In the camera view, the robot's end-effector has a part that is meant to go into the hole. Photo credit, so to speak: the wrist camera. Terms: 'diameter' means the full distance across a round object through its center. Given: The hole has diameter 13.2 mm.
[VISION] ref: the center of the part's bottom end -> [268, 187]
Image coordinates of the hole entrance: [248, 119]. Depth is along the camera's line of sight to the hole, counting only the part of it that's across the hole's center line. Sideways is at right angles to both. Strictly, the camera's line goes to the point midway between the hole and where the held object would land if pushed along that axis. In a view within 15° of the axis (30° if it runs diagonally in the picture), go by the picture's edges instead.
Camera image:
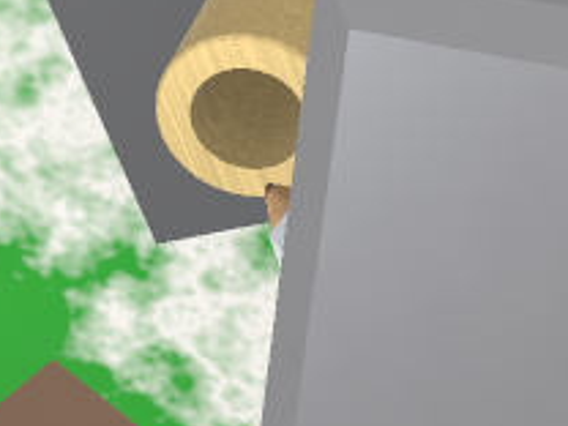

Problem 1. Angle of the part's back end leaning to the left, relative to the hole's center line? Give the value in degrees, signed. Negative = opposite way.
-17
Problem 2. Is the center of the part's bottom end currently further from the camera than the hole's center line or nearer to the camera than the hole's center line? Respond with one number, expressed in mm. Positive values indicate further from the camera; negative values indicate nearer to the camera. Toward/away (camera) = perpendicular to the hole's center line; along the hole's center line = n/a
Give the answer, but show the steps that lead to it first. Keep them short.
Leading end at [268, 187], hole at [248, 119]
Gap along the axis ≈ 1.4 mm
Pushed straight in, it lands at [271, 180]
Its miss has a component of 48.1 px further from the camera
Scale that way ≈ 7.36 px/mm
Offset = 48.1 / 7.36 = 6.5 mm
=> 6.5
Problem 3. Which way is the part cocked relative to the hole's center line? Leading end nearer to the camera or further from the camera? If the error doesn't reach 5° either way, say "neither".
further
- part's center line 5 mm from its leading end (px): [279, 198]
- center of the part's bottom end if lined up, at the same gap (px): [245, 126]
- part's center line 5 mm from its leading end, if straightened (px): [257, 214]
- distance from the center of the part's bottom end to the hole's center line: 8.3 mm
